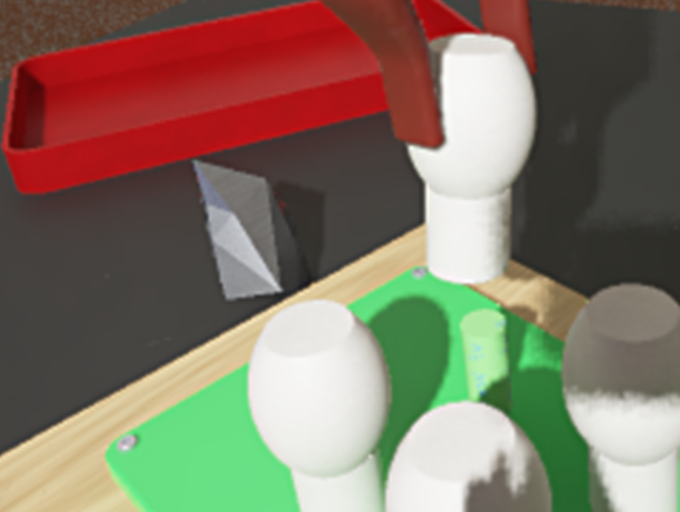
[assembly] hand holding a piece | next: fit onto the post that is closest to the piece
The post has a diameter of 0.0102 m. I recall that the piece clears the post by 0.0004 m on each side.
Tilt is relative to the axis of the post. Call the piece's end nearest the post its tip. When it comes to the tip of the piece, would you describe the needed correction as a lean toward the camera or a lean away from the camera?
Away
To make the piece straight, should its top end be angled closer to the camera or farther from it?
It should be angled closer to the camera.
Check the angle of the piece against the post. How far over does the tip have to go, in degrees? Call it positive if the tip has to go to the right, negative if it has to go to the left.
+6°
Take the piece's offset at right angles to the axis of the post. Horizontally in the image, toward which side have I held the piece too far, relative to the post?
The left.
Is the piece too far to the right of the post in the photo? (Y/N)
N
